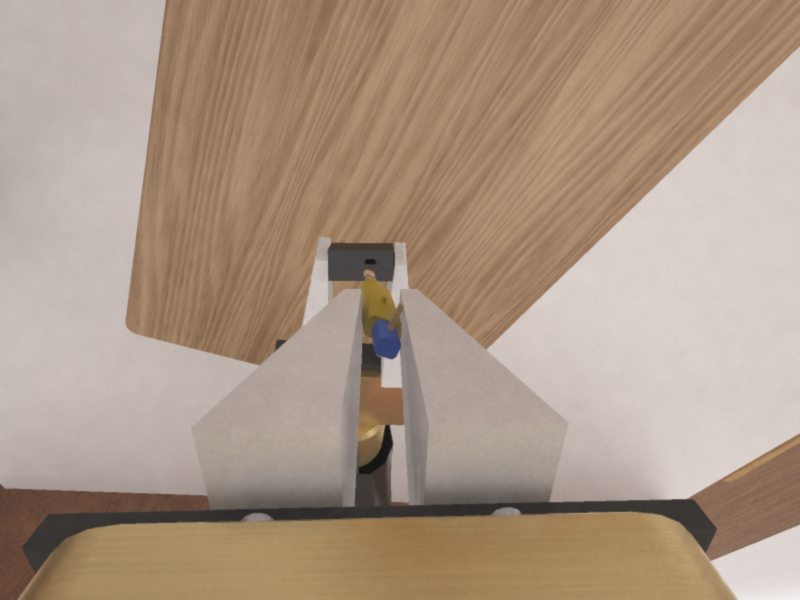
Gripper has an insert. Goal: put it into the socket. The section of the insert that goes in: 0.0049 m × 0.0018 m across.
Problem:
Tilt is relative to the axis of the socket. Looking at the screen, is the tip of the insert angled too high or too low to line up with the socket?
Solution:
Too high

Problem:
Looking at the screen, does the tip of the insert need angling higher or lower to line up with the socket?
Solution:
Lower

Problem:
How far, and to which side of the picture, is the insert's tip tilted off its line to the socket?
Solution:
5.0° to the left

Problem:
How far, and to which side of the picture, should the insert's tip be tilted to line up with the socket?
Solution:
5.0° to the right

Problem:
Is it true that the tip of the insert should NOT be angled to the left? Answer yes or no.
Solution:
yes

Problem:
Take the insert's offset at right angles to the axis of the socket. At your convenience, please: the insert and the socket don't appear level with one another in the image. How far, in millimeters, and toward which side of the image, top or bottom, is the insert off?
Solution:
Toward the bottom, 3.0 mm

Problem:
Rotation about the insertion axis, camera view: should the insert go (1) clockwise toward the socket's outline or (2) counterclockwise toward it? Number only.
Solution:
2
